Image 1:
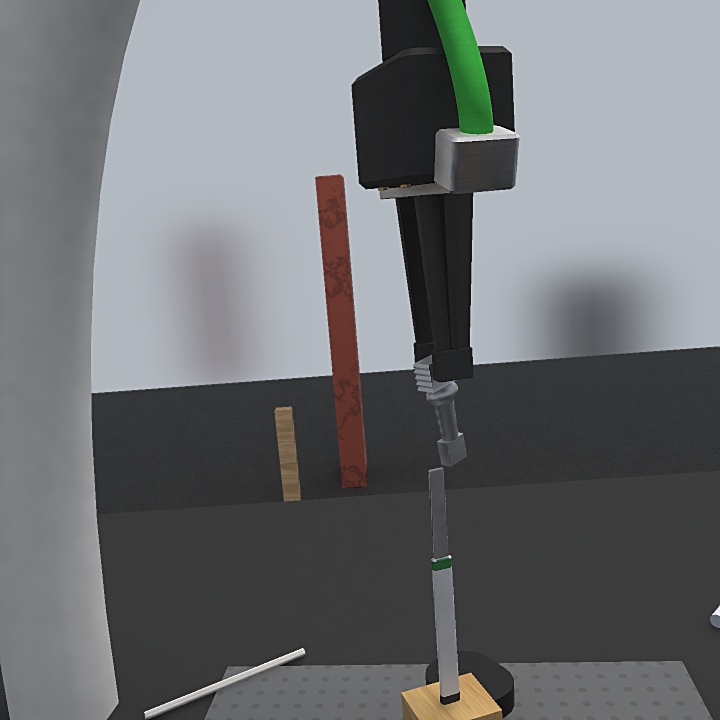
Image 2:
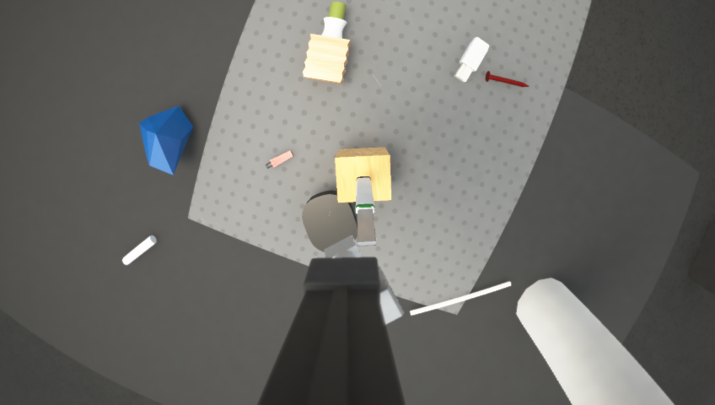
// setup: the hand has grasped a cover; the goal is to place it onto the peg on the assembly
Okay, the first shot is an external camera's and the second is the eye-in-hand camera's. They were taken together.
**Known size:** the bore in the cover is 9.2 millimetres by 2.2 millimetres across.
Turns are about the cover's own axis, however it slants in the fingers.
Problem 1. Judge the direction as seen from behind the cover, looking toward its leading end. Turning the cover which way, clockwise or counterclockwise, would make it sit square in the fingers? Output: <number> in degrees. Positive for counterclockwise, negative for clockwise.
-24.7
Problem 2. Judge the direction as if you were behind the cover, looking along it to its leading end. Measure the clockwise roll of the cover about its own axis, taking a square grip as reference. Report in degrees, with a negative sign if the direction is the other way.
-24.7
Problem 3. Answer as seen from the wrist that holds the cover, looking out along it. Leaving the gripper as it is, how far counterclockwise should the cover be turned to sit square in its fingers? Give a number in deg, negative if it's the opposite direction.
-24.7
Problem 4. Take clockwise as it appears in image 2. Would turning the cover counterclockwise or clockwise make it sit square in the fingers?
clockwise
